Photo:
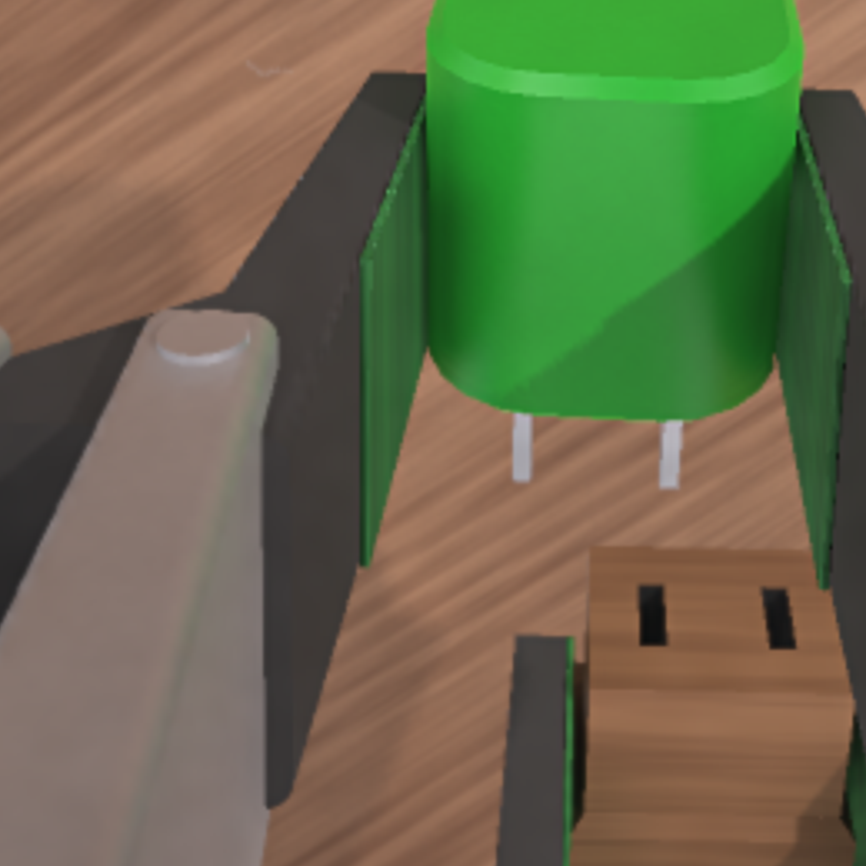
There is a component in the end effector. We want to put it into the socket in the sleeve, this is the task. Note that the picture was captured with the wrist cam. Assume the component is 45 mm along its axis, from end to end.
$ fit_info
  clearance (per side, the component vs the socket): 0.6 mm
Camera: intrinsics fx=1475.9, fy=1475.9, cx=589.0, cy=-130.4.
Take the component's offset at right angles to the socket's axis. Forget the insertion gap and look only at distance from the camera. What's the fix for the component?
Move it away from the camera.

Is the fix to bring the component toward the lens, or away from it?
Away from the lens, 10.3 mm.

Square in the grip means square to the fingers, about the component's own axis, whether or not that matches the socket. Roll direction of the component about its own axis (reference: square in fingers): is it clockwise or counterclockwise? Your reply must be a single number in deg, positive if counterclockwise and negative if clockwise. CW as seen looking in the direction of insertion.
0

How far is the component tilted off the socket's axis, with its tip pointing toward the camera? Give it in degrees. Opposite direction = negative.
0

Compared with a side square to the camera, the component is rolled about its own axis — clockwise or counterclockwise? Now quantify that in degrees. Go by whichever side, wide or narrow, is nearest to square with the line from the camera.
0°
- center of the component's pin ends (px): [595, 461]
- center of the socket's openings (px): [715, 616]
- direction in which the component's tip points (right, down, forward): [-0.03, 0.94, 0.35]
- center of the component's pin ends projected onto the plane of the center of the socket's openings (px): [585, 691]
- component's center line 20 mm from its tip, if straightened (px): [604, 270]
